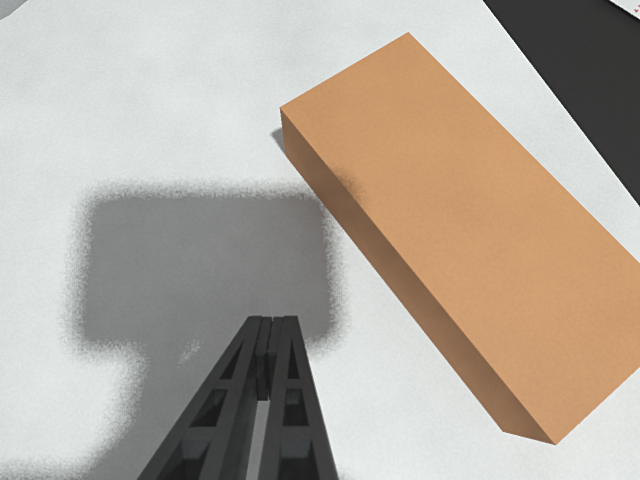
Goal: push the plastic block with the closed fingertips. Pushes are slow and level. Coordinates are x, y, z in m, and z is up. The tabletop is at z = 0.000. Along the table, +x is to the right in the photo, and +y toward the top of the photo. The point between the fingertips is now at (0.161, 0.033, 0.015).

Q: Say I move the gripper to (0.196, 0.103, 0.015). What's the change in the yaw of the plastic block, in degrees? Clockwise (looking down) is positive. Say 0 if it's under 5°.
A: 36
